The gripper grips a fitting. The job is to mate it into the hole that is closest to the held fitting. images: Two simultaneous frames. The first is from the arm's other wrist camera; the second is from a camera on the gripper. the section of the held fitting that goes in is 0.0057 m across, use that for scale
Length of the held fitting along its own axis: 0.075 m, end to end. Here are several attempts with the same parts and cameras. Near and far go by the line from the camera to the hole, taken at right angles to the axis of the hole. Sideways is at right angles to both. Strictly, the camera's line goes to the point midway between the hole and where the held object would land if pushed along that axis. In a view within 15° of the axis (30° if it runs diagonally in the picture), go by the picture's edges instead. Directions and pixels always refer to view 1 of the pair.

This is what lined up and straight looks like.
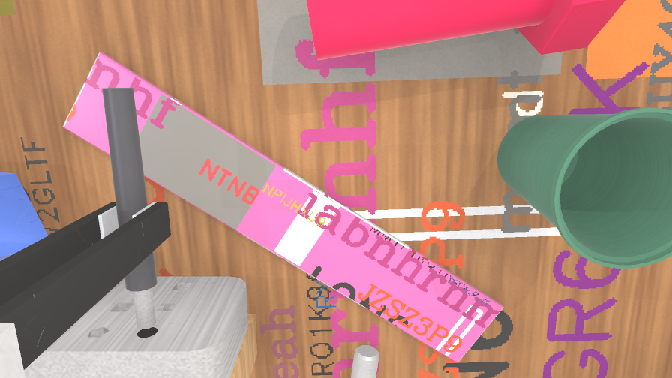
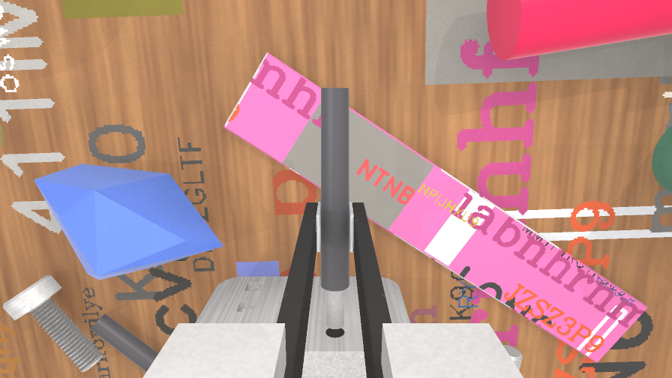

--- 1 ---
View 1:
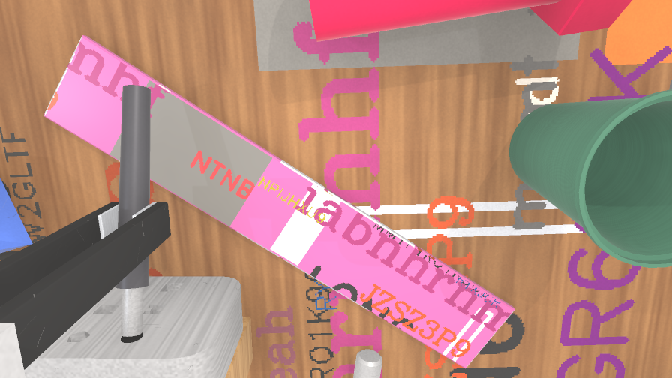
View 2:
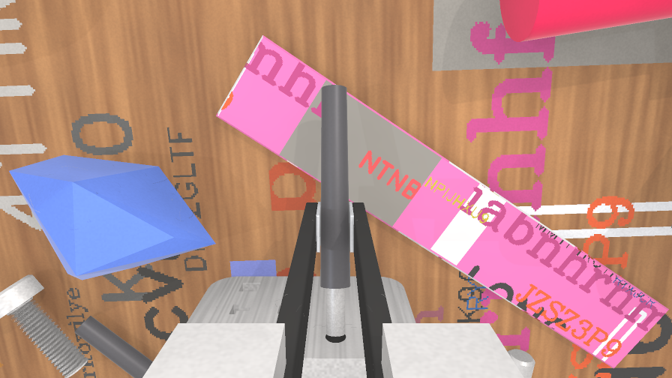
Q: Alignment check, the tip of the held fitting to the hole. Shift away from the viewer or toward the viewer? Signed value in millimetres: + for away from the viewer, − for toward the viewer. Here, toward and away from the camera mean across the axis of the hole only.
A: 0.0
